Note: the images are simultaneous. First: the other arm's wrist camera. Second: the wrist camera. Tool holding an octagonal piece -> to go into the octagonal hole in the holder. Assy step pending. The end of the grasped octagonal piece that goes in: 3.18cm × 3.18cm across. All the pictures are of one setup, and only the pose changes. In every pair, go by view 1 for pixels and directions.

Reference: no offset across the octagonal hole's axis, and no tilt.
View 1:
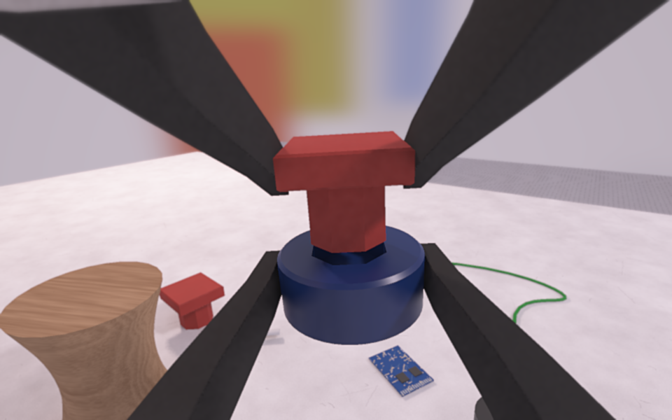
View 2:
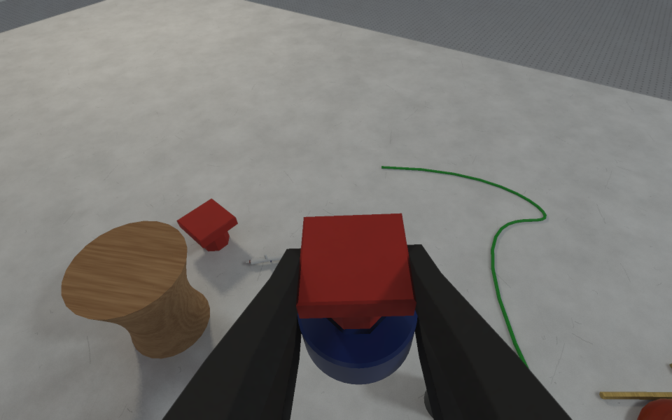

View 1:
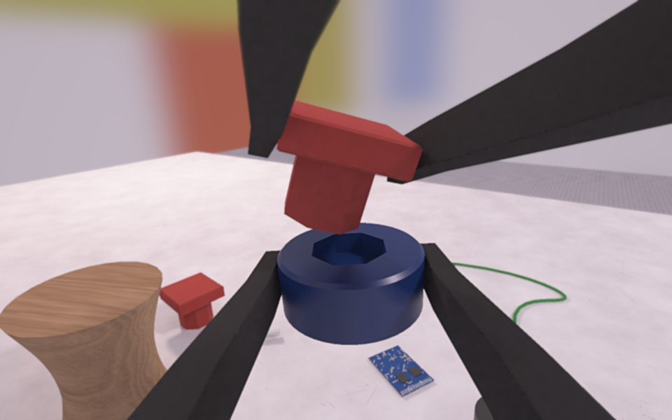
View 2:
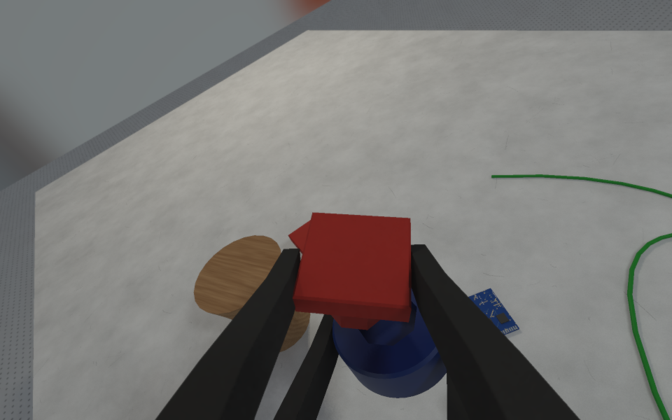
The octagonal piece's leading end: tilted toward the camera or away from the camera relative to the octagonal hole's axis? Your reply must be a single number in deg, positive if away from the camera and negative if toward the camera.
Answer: 2

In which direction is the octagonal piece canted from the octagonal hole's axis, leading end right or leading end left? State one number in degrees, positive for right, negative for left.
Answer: -18
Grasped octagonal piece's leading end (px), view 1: (320, 215)
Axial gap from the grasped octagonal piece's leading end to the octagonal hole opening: 16.1 mm

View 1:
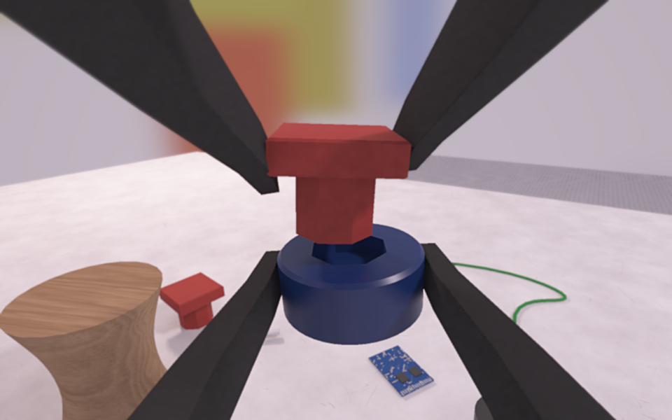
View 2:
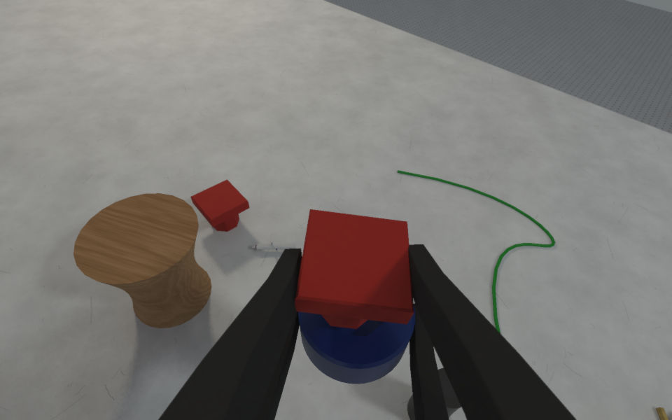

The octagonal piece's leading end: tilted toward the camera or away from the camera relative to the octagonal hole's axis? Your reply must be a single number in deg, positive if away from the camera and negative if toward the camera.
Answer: 0

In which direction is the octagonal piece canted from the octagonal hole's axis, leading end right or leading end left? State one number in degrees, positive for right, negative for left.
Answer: -5

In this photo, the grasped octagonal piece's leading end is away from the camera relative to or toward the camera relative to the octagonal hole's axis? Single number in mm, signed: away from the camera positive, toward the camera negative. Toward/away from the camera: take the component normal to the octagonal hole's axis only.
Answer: -1.2
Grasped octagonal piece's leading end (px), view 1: (333, 228)
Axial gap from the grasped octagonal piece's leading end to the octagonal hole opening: 10.2 mm

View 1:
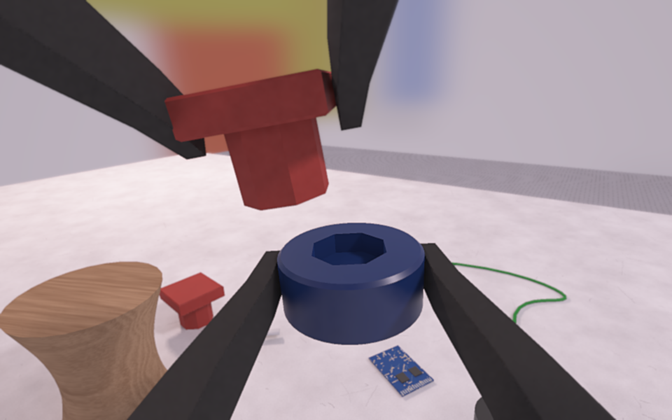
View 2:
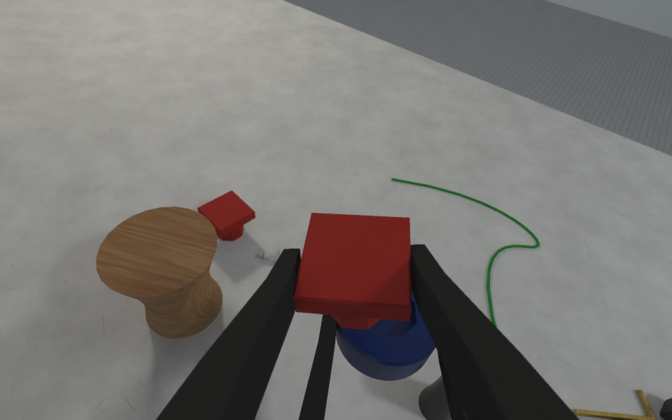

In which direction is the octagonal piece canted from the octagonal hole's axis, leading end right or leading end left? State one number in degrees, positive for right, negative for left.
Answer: 7

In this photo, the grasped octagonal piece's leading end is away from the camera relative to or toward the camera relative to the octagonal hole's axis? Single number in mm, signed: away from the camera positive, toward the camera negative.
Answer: -8.9
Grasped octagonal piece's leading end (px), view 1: (287, 194)
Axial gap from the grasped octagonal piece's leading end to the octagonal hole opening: 29.3 mm

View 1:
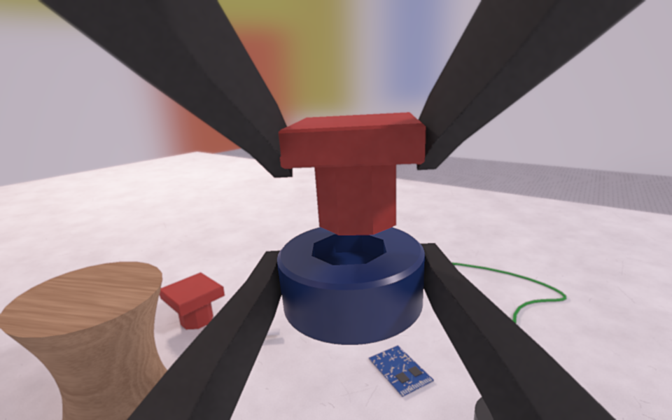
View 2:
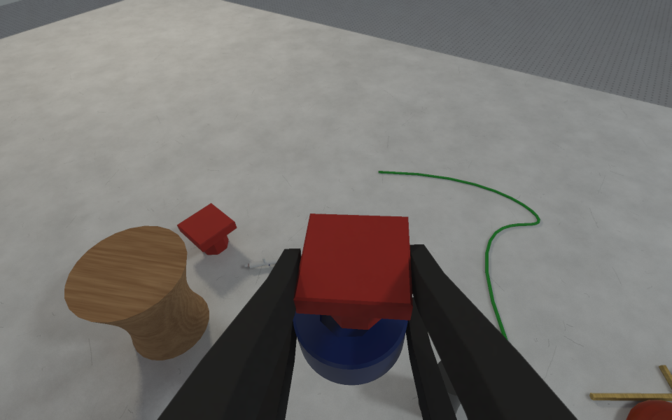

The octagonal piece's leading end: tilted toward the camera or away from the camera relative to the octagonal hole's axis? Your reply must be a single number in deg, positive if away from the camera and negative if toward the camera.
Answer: 0

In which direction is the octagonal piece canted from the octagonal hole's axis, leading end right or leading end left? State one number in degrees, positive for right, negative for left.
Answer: 0

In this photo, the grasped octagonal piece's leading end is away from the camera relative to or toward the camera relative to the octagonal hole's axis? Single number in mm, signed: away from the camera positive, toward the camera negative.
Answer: -2.5
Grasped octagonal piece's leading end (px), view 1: (358, 220)
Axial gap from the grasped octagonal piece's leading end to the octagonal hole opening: 13.8 mm

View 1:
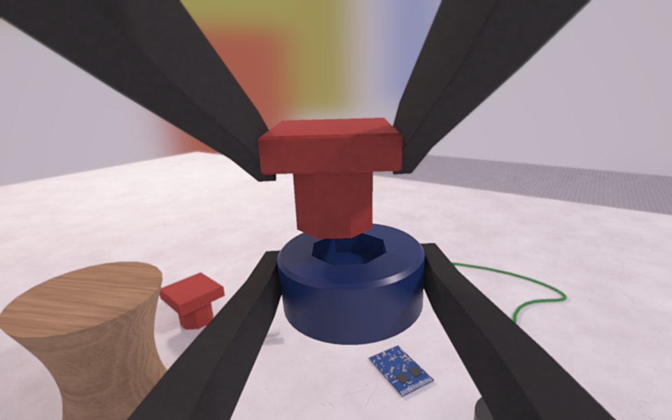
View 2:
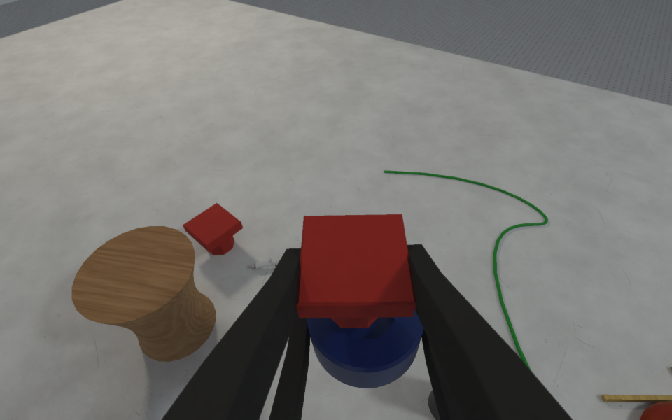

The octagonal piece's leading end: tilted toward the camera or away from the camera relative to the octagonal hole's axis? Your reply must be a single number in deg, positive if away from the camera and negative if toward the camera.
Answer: 1

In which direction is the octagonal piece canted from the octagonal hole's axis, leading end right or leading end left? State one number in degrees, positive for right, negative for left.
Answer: -2

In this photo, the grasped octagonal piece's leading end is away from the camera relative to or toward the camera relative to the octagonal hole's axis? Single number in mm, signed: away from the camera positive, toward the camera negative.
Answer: 0.6
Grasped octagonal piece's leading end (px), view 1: (334, 222)
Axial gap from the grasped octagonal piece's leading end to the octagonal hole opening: 12.0 mm
